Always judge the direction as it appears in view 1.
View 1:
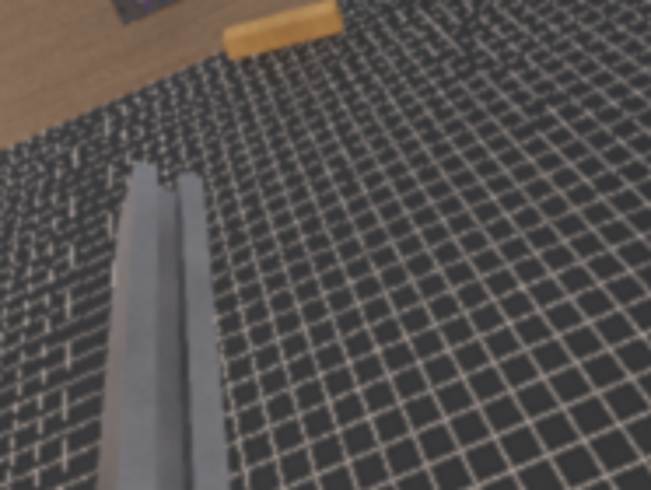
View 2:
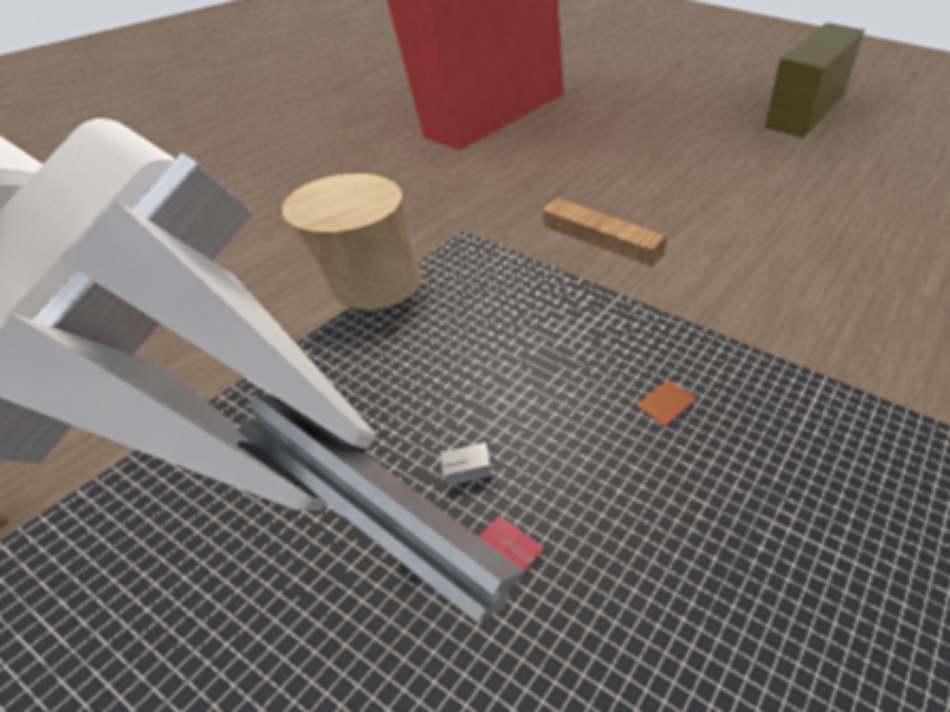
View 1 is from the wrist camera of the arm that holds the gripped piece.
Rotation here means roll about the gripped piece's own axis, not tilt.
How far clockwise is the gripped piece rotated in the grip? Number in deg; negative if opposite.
15
